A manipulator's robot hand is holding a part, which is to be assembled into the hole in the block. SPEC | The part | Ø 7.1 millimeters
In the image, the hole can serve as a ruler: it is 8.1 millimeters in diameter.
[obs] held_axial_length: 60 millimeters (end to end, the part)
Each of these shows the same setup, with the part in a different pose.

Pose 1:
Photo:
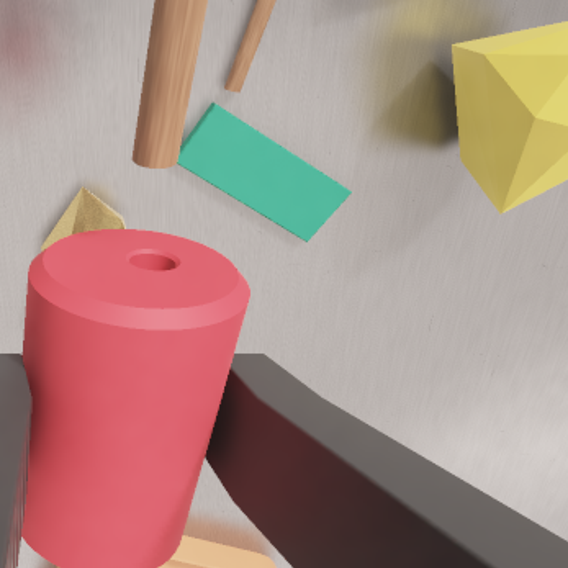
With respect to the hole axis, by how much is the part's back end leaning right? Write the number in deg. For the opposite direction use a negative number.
0
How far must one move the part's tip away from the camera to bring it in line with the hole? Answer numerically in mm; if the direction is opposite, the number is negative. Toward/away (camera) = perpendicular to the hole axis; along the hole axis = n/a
1.0
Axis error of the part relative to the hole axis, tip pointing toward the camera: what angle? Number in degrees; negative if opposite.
-7
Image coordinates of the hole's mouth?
(153, 259)
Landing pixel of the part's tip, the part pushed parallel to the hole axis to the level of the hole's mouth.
(137, 259)

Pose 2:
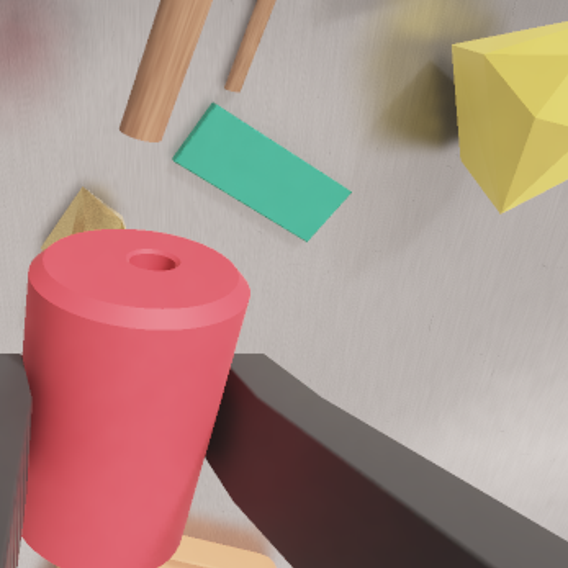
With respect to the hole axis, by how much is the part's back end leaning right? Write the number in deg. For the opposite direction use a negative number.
11
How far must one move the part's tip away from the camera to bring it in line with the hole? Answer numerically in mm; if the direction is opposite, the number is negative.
-1.5
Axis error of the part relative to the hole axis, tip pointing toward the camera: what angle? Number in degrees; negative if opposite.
-1
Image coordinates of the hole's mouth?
(153, 259)
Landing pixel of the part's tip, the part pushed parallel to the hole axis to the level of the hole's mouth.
(121, 252)

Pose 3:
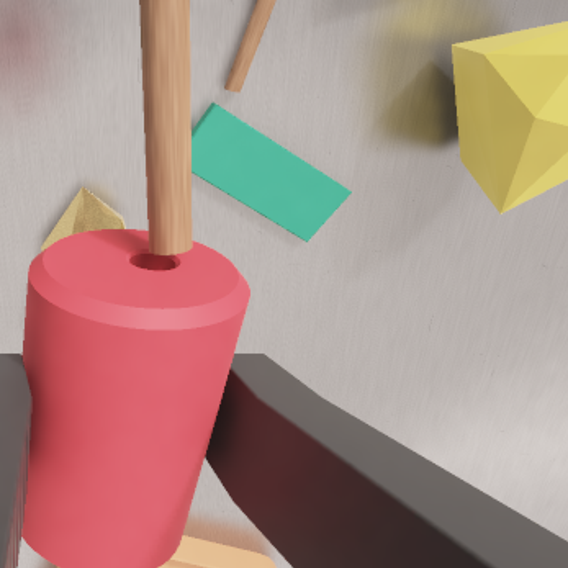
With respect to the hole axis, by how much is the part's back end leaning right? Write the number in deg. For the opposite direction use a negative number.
-12
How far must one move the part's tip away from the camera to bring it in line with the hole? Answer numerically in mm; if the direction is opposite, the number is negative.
0.0
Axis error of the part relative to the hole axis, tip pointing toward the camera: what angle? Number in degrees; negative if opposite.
5
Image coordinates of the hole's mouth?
(153, 259)
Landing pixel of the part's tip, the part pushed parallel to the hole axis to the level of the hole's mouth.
(167, 261)

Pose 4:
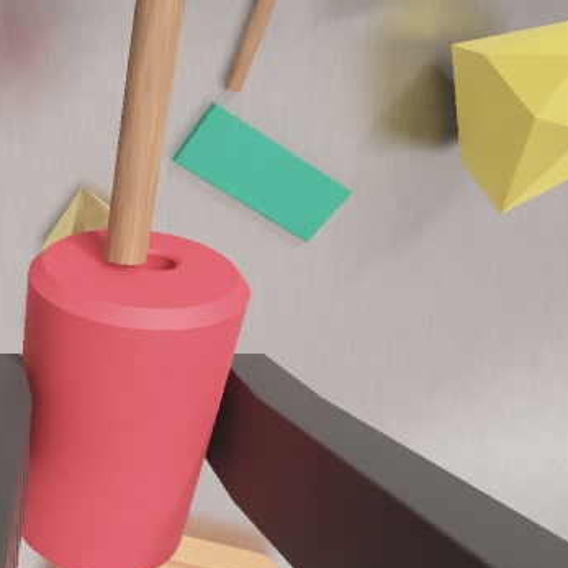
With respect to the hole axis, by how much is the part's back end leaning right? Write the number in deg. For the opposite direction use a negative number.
-1
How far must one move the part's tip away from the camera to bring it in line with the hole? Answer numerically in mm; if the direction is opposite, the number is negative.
3.5
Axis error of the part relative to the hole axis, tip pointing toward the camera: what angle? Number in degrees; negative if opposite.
11
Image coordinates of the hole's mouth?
(153, 259)
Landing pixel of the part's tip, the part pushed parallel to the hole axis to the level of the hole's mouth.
(123, 264)

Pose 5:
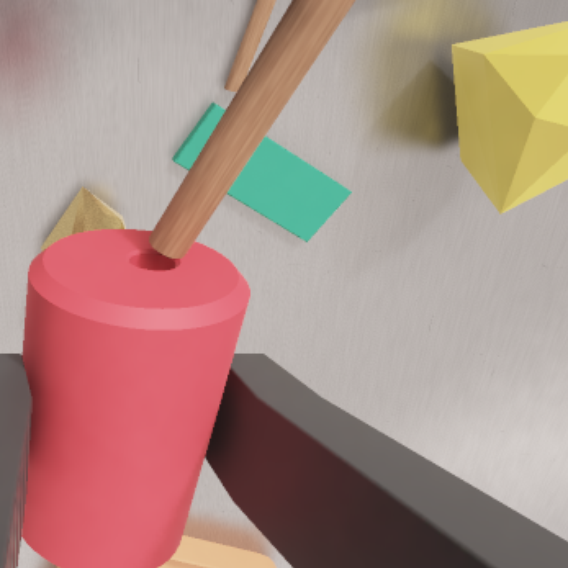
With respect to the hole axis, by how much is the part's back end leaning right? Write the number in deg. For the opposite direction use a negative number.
20
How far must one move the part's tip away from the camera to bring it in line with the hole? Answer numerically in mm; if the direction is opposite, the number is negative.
-3.4
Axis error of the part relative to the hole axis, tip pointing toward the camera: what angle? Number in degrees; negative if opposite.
-7
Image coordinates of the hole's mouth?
(153, 259)
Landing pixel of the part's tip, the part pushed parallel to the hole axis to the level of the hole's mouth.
(165, 253)

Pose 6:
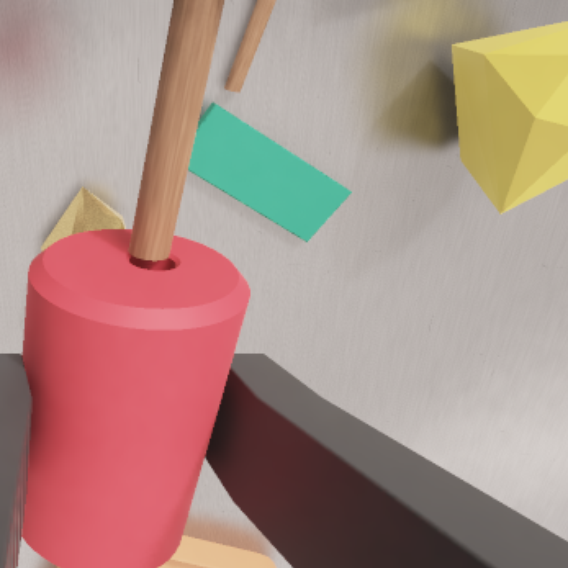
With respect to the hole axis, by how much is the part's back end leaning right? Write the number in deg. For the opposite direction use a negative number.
1
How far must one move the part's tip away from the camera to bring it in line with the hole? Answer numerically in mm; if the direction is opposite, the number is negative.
-2.1
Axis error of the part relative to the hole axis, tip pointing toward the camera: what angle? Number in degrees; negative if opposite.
1
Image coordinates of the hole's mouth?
(153, 259)
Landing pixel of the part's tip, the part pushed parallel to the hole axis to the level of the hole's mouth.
(148, 254)

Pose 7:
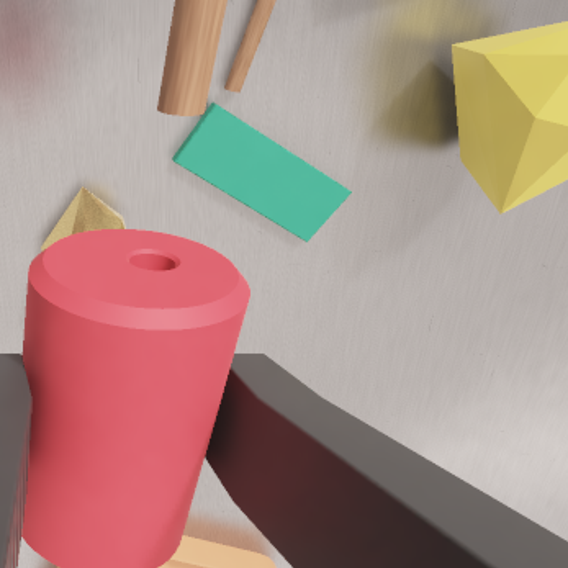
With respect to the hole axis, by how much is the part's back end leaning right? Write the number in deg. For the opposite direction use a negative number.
0
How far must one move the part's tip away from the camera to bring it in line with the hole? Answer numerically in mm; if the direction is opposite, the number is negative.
0.0
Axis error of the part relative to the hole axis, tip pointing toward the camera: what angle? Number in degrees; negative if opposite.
0
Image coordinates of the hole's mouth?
(153, 259)
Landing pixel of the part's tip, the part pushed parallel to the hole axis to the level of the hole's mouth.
(153, 259)

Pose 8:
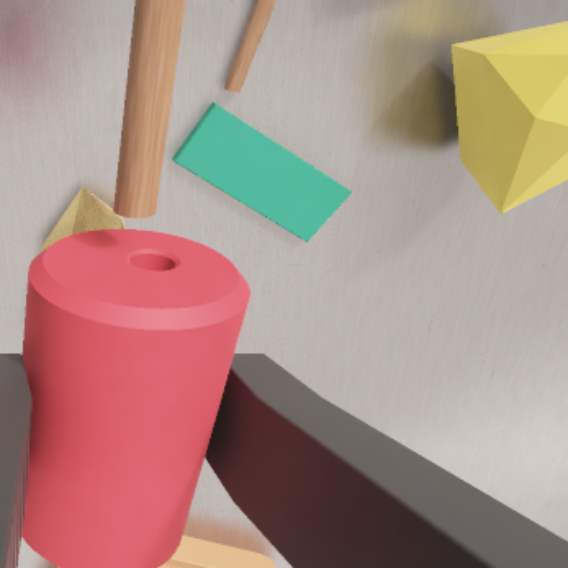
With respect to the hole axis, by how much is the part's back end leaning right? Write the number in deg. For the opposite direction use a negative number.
-2
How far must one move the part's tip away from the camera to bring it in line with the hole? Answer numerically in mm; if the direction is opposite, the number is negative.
-0.4
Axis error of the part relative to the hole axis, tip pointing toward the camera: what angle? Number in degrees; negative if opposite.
0
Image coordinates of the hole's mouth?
(153, 259)
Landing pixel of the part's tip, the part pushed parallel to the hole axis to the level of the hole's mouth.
(127, 255)
